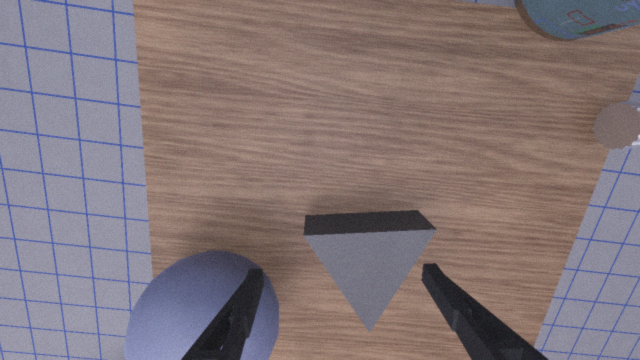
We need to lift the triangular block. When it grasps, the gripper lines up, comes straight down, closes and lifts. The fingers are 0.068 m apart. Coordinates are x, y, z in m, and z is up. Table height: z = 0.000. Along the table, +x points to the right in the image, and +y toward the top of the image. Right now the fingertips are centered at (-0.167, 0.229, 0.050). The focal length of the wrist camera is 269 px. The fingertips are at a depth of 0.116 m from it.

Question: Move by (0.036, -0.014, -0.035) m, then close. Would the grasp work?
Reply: No

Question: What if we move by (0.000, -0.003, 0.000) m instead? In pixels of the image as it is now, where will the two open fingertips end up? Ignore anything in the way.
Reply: (264, 283) and (421, 278)
